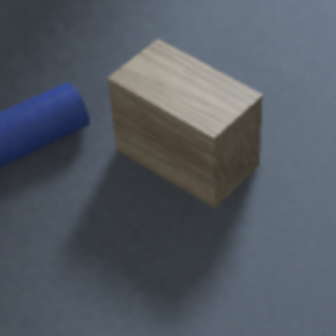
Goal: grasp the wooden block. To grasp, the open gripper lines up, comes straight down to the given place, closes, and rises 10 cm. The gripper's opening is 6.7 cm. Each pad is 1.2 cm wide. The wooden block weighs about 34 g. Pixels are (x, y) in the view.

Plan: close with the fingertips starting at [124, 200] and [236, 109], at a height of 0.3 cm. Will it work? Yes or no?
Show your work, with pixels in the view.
Way in: clear.
The fingers overlap it by 3.5 cm from their tips.
Width at the pads: 2.9 cm
Once gripped, the pads press on it head-on.
Weight: about 34 g
Center of mass: [186, 123], 0.1 cm horizontally from the middle of where it's gripped
The pads can hold that.
Answer: Yes
